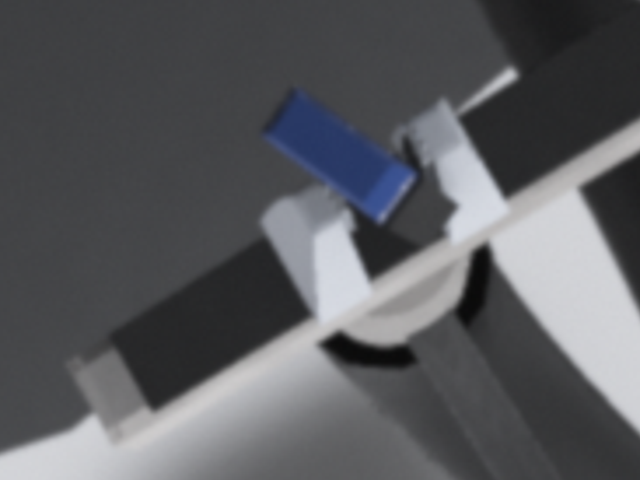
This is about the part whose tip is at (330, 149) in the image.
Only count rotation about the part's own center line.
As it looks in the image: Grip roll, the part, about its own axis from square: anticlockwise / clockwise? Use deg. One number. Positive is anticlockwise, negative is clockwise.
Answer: 21.6
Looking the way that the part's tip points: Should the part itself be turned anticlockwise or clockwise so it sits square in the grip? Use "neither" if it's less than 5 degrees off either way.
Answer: anticlockwise
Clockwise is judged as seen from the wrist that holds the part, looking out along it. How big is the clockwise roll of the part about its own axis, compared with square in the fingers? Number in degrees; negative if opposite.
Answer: 21.6
